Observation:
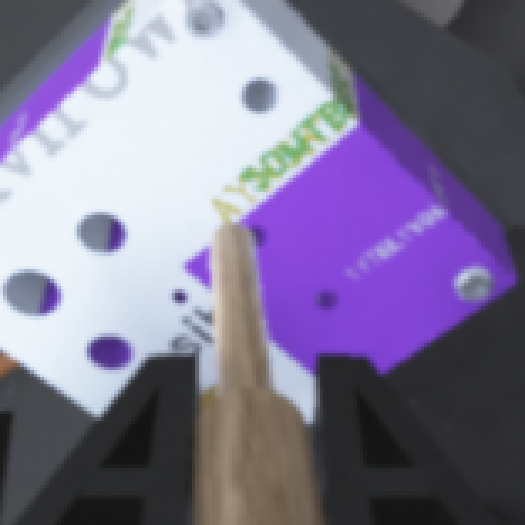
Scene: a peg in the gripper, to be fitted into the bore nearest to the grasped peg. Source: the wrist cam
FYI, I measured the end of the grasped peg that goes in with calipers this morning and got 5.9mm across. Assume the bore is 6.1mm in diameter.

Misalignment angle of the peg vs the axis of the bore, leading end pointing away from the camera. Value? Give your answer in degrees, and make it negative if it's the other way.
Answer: +11

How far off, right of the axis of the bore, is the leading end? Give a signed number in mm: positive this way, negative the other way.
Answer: -3.7

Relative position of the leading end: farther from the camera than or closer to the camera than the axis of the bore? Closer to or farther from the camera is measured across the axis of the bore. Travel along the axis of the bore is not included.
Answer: Farther
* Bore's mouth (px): (260, 96)
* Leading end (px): (231, 242)
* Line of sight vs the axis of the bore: 26°
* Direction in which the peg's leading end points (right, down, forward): [-0.06, -0.46, 0.89]
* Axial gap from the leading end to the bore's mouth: 33.6 mm
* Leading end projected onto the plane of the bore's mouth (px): (235, 123)
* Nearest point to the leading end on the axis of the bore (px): (260, 212)
